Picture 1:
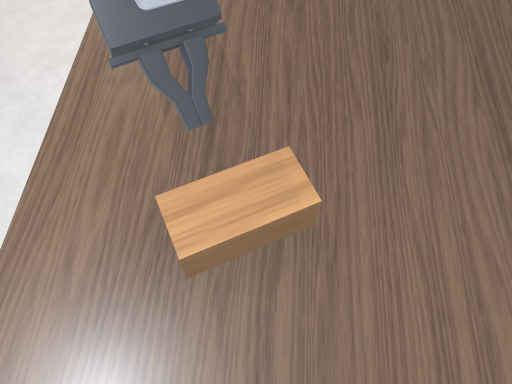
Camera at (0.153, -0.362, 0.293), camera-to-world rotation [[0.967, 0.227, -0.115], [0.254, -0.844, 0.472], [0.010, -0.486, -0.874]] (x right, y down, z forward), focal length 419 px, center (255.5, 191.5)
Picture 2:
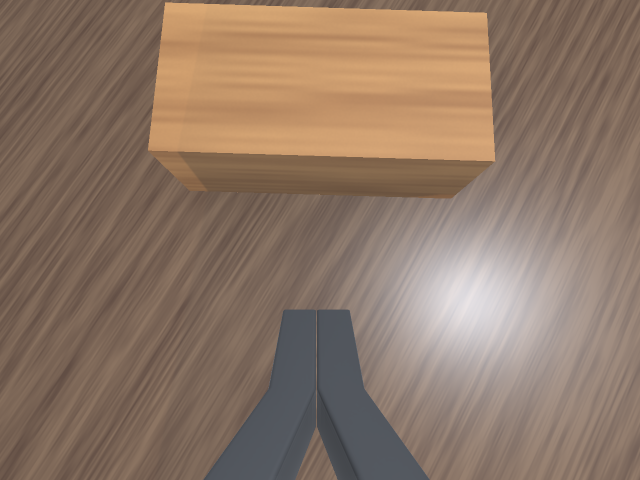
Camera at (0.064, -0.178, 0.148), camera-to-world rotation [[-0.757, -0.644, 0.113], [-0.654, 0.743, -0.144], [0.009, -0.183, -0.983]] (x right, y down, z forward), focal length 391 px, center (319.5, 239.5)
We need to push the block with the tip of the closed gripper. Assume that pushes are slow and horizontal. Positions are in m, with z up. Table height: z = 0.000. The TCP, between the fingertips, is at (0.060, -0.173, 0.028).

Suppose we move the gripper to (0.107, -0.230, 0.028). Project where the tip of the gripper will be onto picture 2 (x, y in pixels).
(321, 105)

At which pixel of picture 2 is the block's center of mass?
(323, 110)

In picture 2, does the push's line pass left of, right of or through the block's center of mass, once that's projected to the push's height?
Through it

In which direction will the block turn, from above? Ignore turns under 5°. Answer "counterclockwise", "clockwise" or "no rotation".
no rotation
